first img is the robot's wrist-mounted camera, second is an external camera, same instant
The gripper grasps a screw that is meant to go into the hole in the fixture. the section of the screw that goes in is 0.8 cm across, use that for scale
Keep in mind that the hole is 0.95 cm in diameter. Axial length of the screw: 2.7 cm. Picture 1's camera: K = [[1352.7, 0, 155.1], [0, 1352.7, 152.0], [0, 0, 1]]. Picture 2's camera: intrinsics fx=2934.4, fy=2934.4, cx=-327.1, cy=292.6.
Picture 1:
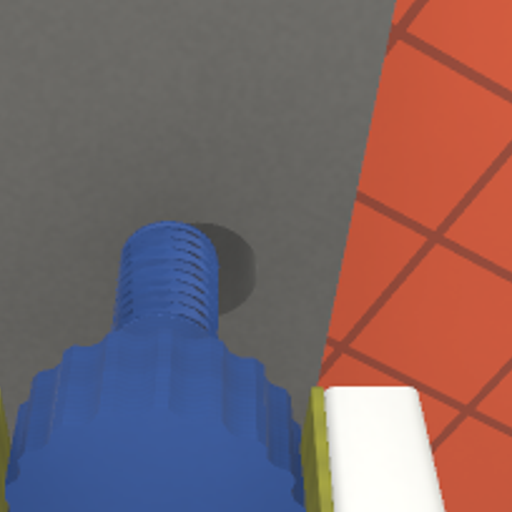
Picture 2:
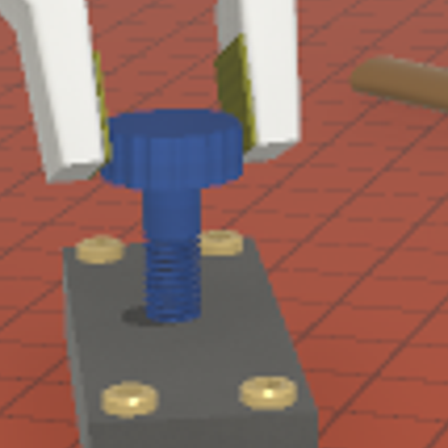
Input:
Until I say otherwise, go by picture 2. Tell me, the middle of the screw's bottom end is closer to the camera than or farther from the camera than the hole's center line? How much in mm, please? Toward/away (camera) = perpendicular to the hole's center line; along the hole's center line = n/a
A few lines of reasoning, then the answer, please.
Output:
Picture 2: leading end at (173, 315), hole at (153, 315)
Picture 1: leading end at (169, 258), hole at (199, 271)
Let g be the gap along the axis, d the offset away from picture 2's camera, and s the offset to the right in picture 2
s ≈ 2.6 mm
In picture 2 it looks 0.0 mm out along the axis: 0.95 g + 0.31 d = 0.0
In picture 1 it looks -1.0 mm out along the axis: 0.58 g + 0.8 d - 0.15 s = -1.0
Solving: g = 0.3 mm, d = -1.0 mm
=> Closer, 1.0 mm

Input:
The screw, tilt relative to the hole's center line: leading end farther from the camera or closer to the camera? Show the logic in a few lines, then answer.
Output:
If it were straight, the screw would be seen about 72° from end-on
It's seen about 74° from end-on
Its back end leans 74 - 72 = 2° farther from the camera, so its leading end points closer to the camera
=> Closer

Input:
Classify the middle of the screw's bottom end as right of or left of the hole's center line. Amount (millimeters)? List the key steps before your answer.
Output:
Leading end at (173, 315), hole at (153, 315)
Gap along the axis ≈ 0.3 mm
Pushed straight in, it lands at (173, 317)
Its miss has a component of 19.3 px right
Scale that way ≈ 7.3 px/mm
Offset = 19.3 / 7.3 = 2.6 mm
=> Right, 2.6 mm
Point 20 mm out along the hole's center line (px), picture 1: (201, 444)
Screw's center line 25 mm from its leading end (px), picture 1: (154, 493)
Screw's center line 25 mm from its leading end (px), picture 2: (170, 139)
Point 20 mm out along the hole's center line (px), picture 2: (148, 177)
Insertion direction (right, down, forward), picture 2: [0.08, 0.95, 0.30]
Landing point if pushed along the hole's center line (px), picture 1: (169, 256)
